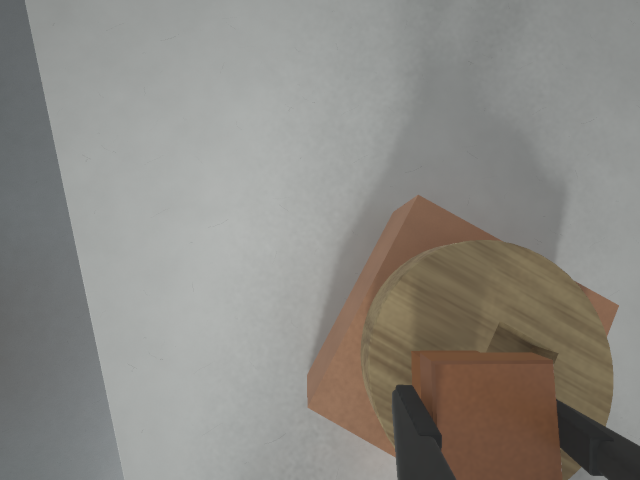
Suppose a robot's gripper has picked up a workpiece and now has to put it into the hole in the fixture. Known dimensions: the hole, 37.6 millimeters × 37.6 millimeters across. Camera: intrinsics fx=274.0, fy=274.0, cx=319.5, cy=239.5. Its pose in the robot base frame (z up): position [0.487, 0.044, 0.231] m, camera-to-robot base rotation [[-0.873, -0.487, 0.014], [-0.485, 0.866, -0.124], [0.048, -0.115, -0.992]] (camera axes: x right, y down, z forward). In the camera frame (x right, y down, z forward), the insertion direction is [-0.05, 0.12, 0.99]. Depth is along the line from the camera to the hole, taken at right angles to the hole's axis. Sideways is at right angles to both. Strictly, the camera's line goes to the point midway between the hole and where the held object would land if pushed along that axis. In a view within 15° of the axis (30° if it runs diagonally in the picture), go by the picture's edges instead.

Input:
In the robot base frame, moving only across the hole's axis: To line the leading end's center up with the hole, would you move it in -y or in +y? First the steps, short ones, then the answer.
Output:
Move down in the image ≈ -27.1 mm, along [0.03, 1.00, 0.00]
Move away from the camera ≈ 39.4 mm, along [-1.00, 0.03, 0.00]
y: -27.1 × 1.0 + 39.4 × 0.03 = -25.9 mm
So: -y
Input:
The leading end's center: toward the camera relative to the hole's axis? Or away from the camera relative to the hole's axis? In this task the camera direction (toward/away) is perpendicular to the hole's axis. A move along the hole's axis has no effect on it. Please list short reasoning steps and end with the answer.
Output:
Leading end at (445, 385), hole at (516, 367)
Gap along the axis ≈ 13.6 mm
Pushed straight in, it lands at (432, 375)
Its miss has a component of 72.0 px toward the camera
Scale that way ≈ 1.83 px/mm
Offset = 72.0 / 1.83 = 39.3 mm
So: Toward
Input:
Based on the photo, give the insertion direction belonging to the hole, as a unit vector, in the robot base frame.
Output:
[0.00, 0.00, -1.00]
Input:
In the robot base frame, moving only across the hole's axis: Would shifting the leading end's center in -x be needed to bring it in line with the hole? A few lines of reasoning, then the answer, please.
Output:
Move down in the image ≈ -27.1 mm, along [0.03, 1.00, 0.00]
Move away from the camera ≈ 39.4 mm, along [-1.00, 0.03, 0.00]
x: -27.1 × 0.03 + 39.4 × -1.0 = -40.2 mm
So: Yes
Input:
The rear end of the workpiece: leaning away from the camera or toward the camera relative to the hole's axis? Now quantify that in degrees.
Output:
0 degrees
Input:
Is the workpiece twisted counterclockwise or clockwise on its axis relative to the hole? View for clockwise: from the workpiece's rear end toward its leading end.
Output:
Counterclockwise
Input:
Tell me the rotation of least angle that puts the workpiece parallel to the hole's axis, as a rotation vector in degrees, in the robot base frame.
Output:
[0, 0, 0]
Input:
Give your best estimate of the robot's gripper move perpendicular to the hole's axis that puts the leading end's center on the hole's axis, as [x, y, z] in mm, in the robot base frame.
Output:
[-40.1, -26.1, 0.0]
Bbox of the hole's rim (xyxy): [472, 320, 558, 416]
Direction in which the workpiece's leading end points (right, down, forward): [-0.05, 0.11, 0.99]
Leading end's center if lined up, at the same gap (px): (536, 377)
